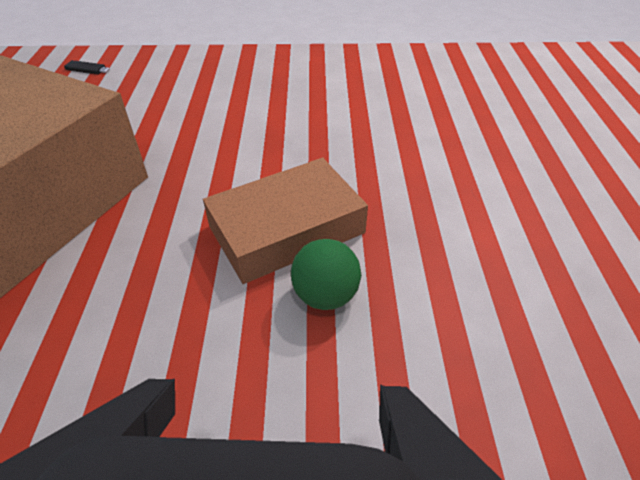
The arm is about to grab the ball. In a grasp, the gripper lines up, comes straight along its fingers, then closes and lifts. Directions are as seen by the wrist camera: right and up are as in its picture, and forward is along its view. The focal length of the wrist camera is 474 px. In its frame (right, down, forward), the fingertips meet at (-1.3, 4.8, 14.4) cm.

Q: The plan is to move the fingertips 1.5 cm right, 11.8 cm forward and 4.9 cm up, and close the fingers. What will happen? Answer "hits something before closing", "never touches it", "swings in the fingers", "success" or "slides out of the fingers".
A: slides out of the fingers

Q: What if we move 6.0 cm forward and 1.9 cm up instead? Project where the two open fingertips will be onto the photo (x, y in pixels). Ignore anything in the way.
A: (218, 306) and (361, 310)

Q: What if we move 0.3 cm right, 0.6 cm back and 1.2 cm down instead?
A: (180, 441) and (392, 448)
